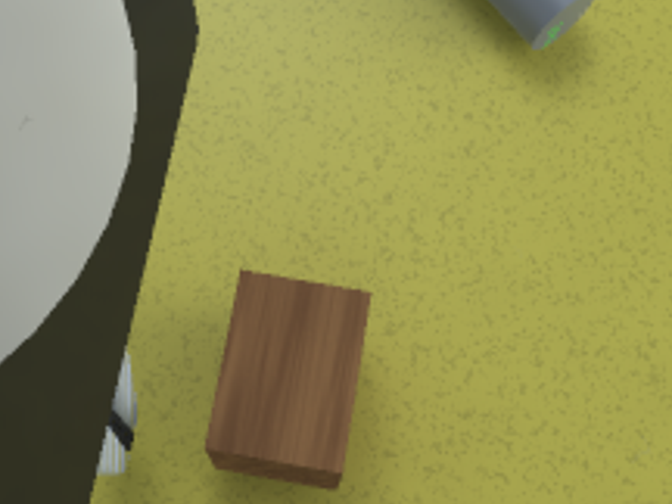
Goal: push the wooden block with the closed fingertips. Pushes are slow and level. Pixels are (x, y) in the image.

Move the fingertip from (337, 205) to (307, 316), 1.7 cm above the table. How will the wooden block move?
It slides along with almost no turn.
